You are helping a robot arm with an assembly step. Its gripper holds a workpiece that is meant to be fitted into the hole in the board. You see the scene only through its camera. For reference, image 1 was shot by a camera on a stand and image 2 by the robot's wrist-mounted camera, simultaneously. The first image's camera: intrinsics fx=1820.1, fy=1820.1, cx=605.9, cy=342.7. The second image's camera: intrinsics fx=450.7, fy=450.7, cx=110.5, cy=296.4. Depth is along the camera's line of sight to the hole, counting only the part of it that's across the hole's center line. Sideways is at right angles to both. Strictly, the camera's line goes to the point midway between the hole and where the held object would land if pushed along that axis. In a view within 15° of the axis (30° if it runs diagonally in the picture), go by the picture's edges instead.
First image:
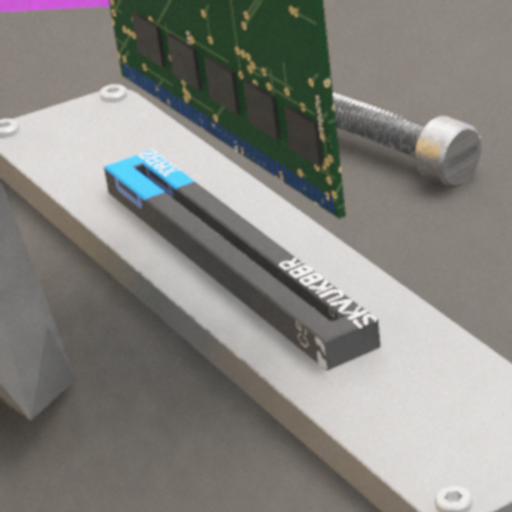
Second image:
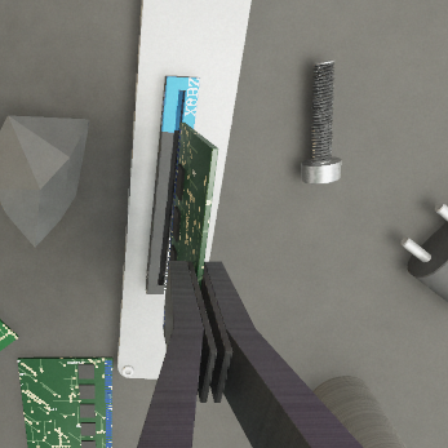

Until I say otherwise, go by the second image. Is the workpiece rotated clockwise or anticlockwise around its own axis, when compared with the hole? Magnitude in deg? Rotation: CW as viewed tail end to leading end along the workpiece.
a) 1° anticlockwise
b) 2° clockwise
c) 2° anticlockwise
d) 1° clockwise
c
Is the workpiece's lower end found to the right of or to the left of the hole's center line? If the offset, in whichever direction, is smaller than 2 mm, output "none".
left
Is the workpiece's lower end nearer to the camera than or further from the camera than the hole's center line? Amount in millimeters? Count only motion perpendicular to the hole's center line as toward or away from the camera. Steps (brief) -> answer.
The second image: leading end at (172, 236), hole at (170, 198)
The first image: leading end at (226, 141), hole at (231, 236)
Let g be the gap along the axis, d the offset away from the second image's camera, and s the offset to the right in the second image
s ≈ -5.1 mm
In the second image it looks 13.0 mm out along the axis: 0.3 g + 0.95 d + 0.04 s = 13.0
In the first image it looks 18.5 mm out along the axis: 0.87 g - 0.29 d + 0.4 s = 18.5
Solving: g = 25.6 mm, d = 5.8 mm
So: 5.8 mm further
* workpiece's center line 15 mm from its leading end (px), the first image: (216, 72)
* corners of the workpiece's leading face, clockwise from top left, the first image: (126, 79), (132, 77), (340, 213), (333, 216)
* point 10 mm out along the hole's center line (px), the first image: (225, 194)
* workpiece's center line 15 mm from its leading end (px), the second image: (178, 251)
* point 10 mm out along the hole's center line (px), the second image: (173, 204)
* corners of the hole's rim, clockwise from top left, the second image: (178, 93), (185, 94), (163, 283), (158, 283)
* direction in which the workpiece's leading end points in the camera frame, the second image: [-0.01, -0.46, 0.89]
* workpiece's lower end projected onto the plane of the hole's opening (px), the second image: (164, 215)
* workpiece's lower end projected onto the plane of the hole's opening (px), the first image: (242, 253)
